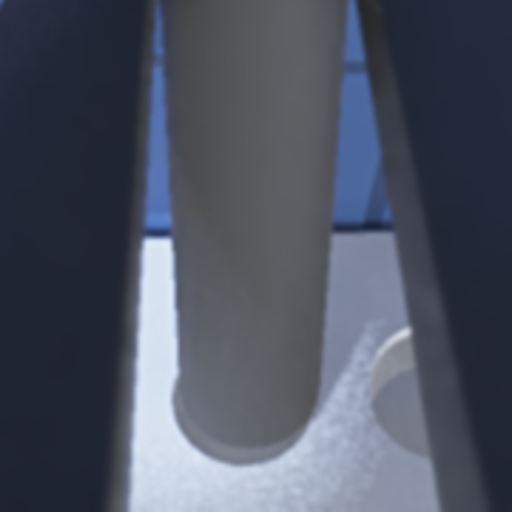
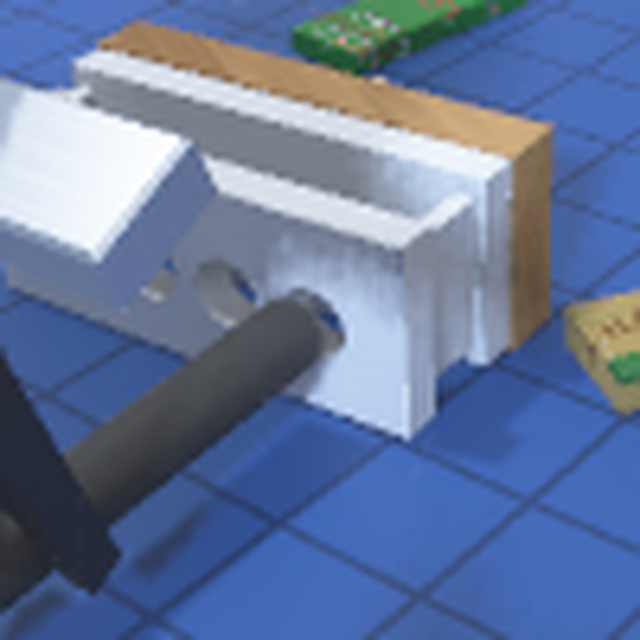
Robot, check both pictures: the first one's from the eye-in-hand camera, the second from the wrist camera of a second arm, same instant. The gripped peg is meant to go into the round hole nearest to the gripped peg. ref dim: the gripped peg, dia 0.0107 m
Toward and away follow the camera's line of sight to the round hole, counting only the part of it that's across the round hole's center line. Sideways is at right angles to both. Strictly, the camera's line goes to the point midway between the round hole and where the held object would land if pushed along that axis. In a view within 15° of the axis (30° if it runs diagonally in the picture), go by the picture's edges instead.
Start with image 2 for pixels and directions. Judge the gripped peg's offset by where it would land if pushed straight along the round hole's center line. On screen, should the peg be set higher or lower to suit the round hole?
lower

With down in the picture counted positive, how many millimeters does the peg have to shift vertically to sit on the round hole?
0.7 mm
